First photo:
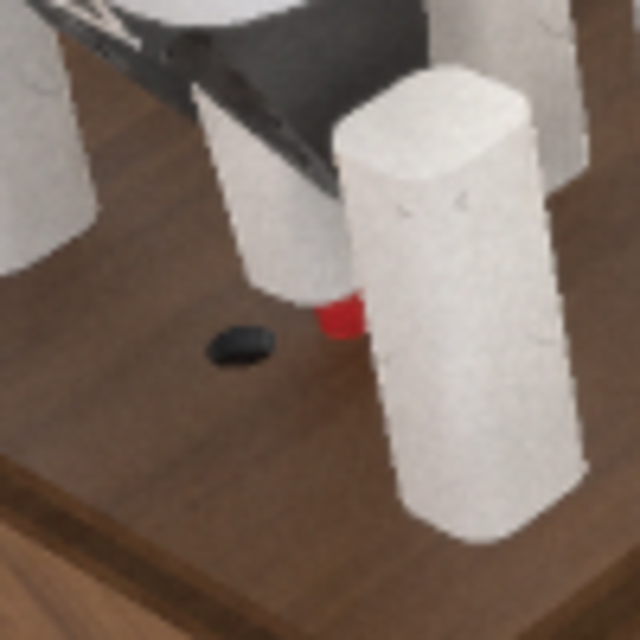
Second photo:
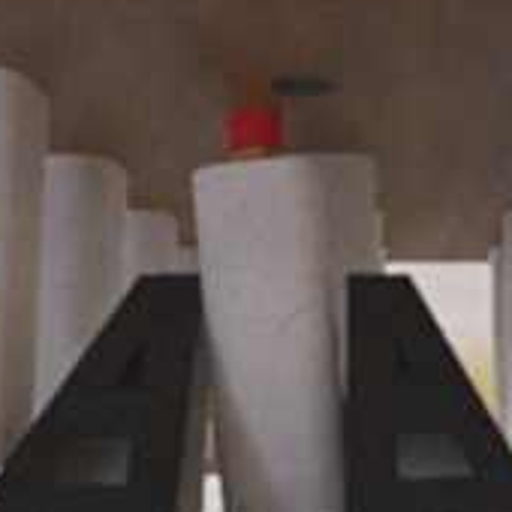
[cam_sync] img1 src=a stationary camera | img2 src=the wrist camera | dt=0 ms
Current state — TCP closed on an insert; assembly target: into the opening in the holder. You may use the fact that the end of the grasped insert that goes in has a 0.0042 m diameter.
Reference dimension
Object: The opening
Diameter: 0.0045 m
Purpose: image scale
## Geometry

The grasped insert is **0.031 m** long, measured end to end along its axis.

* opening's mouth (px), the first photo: (241, 346)
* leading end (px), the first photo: (352, 320)
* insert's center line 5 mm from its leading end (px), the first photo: (333, 254)
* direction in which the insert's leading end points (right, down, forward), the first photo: [0.17, 0.82, 0.54]
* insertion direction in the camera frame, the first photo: [0.09, 0.79, 0.60]
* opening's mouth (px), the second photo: (302, 86)
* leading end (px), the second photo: (252, 114)
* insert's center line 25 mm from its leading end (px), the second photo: (284, 451)
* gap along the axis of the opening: 0 mm
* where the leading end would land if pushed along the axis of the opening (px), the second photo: (252, 109)
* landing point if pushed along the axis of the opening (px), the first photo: (352, 324)
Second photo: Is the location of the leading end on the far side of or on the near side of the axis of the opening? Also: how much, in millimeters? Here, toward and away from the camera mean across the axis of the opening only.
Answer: far side, 6 mm
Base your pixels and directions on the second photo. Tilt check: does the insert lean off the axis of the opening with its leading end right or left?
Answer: left
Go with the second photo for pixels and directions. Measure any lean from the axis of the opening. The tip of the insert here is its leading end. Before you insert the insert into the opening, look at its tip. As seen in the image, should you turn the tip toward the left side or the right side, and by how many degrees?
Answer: The right side, 6 degrees
